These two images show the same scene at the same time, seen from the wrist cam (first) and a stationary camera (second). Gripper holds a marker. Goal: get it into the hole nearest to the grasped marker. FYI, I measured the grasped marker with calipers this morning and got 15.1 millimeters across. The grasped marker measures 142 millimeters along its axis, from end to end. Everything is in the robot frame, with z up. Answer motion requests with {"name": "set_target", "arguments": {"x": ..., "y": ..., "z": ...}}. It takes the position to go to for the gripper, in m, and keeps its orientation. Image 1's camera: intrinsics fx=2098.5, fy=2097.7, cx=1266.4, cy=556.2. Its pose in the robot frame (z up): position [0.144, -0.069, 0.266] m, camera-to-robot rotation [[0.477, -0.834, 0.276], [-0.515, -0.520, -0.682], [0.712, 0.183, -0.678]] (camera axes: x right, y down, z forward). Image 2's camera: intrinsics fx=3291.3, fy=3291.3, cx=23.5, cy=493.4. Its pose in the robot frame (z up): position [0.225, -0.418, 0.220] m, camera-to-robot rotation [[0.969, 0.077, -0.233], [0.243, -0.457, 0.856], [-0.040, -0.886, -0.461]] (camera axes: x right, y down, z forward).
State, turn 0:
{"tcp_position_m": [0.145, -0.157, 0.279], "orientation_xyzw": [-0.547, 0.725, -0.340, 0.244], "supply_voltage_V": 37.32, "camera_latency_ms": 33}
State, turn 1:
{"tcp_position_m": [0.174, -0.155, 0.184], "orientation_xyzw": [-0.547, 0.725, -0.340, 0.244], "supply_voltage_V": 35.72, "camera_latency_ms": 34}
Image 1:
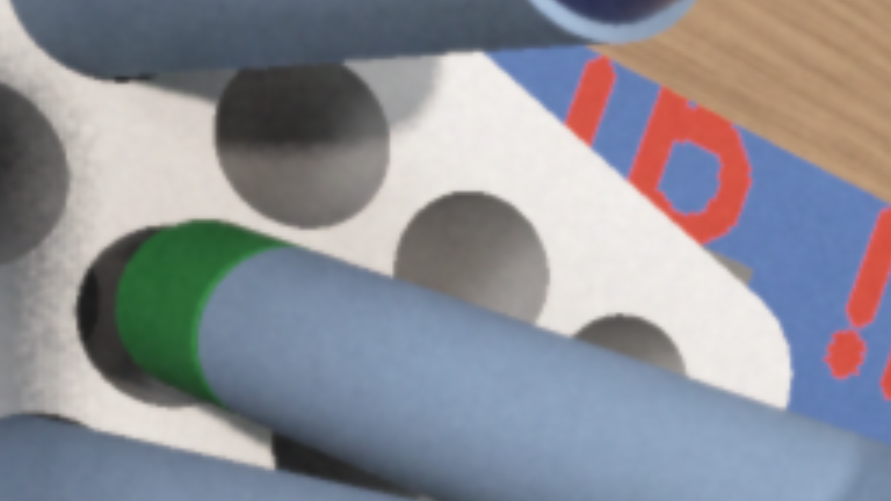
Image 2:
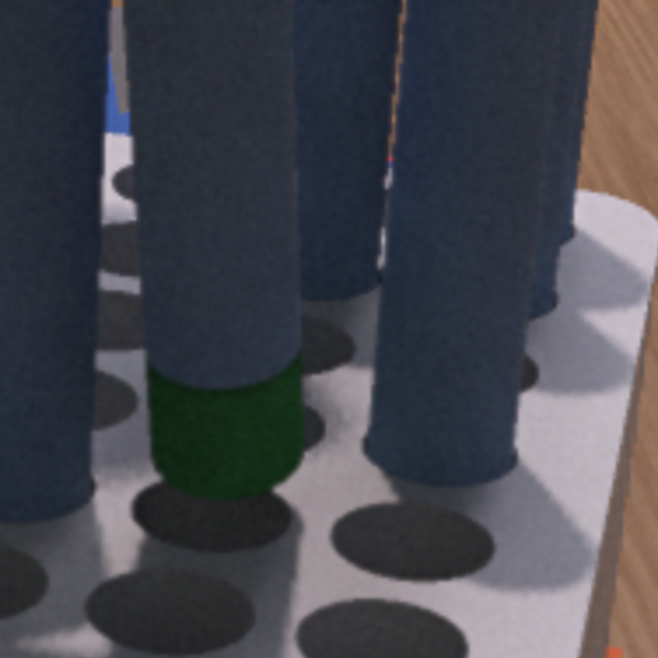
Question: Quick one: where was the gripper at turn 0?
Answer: [0.145, -0.157, 0.279]
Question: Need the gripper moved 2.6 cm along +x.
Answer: {"name": "set_target", "arguments": {"x": 0.200, "y": -0.155, "z": 0.184}}
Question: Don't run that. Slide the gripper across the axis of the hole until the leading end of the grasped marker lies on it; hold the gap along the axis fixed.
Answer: {"name": "set_target", "arguments": {"x": 0.173, "y": -0.156, "z": 0.184}}
